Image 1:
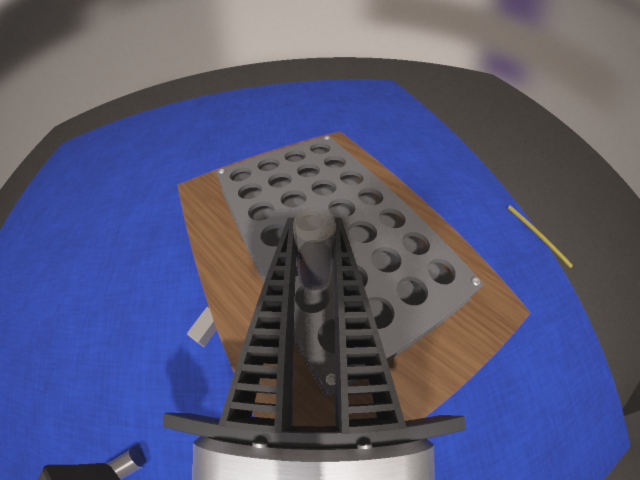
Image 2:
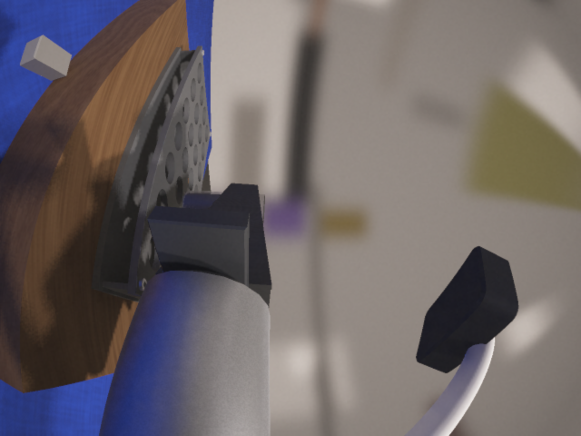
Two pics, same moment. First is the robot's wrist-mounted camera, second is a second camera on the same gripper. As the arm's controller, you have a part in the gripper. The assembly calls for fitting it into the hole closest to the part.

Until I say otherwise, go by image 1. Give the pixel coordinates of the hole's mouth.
(312, 297)
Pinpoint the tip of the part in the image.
(314, 279)
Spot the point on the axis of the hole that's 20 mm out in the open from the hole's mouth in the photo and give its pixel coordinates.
(311, 280)
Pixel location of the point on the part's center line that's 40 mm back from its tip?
(314, 238)
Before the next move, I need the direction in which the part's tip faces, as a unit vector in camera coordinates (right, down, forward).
[-0.01, 0.60, 0.80]
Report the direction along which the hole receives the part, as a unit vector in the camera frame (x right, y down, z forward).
[0.00, 0.63, 0.77]
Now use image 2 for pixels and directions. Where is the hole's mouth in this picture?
(162, 206)
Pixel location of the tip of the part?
(185, 205)
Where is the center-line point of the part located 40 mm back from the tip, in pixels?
(248, 208)
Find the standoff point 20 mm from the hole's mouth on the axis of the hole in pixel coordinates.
(192, 207)
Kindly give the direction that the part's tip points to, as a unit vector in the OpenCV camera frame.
[-0.99, -0.05, -0.15]
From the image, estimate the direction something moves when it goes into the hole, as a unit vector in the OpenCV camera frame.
[-0.98, -0.01, -0.18]
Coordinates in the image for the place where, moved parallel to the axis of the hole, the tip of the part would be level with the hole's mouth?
(164, 205)
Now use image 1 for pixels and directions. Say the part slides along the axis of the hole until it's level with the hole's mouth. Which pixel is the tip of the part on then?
(315, 290)
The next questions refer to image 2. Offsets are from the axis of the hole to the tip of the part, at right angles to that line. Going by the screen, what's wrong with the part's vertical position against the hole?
It's high
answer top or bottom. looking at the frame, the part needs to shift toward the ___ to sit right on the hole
bottom
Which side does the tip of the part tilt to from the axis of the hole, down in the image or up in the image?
up
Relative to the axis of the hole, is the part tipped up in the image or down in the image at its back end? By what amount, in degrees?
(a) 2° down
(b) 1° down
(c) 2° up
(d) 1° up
a
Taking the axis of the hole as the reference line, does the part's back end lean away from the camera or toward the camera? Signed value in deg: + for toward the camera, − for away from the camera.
2
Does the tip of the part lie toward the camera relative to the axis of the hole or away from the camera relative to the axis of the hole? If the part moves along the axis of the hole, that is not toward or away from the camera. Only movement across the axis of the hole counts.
away
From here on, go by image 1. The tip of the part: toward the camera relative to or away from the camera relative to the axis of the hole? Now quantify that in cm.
away, 0.4 cm
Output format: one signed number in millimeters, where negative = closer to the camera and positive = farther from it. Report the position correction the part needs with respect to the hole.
-4
